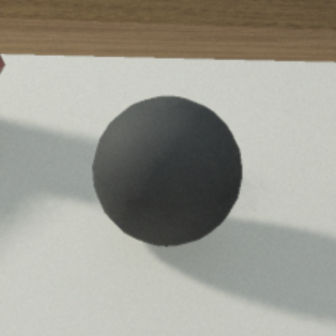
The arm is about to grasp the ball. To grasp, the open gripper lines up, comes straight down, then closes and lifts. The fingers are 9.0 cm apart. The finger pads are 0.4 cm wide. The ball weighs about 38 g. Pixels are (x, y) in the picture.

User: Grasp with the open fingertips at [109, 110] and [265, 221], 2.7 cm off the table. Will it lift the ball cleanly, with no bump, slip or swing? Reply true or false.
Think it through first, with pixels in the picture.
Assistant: Way in: clear.
The fingers overlap it by 2.2 cm from their tips.
Width at the pads: 4.8 cm
Once gripped, the pads press on it about 15° from head-on.
Weight: about 38 g
Center of mass: [167, 171], 0.5 cm horizontally from the middle of where it's gripped
The pads can hold that.
Answer: true
